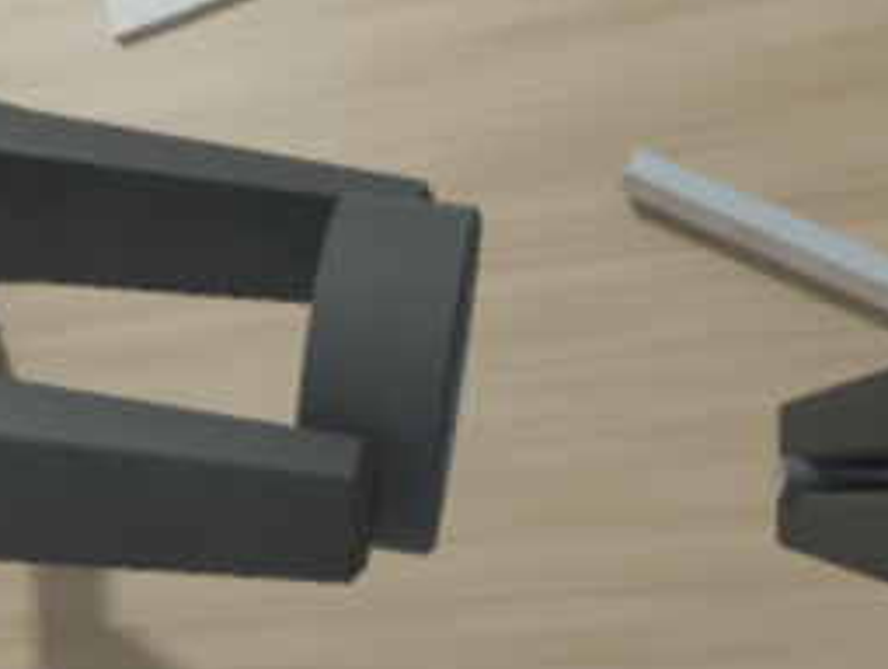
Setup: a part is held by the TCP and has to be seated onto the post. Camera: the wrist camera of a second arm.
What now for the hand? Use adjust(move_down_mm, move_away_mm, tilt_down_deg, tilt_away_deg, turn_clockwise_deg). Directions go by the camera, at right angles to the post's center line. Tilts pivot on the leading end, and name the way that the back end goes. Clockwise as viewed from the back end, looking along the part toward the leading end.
adjust(9.6, -2.3, 9, -9, 0)
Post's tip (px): [778, 475]
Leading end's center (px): [458, 384]
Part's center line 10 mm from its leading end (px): [360, 372]
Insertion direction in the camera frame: [1.00, -0.01, -0.08]
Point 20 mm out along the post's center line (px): [570, 478]
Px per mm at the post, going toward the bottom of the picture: 10.2
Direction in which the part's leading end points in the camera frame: [0.96, 0.14, -0.23]
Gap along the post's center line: 30.6 mm
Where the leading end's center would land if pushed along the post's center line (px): [769, 378]
